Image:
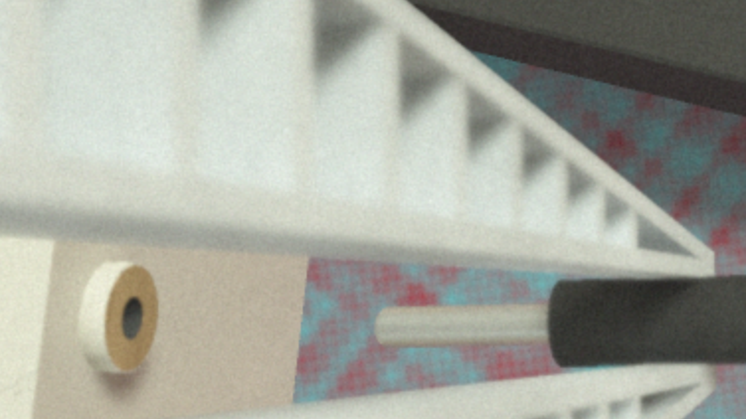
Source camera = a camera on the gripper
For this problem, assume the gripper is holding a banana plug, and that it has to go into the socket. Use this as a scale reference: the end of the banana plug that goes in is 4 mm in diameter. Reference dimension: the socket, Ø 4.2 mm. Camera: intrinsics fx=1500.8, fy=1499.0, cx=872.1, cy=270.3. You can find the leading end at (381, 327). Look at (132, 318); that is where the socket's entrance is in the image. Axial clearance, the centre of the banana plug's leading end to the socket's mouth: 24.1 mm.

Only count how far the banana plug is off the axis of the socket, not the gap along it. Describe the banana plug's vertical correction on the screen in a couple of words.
Move it down
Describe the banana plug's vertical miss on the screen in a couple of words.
Too far up
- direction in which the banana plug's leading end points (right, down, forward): [-0.99, 0.03, 0.13]
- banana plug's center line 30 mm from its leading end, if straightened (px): (693, 351)
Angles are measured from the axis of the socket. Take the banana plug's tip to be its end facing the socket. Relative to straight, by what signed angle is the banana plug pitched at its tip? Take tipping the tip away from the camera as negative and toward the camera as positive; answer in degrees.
-8°
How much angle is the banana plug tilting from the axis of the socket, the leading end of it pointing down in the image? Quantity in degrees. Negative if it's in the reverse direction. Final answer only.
5
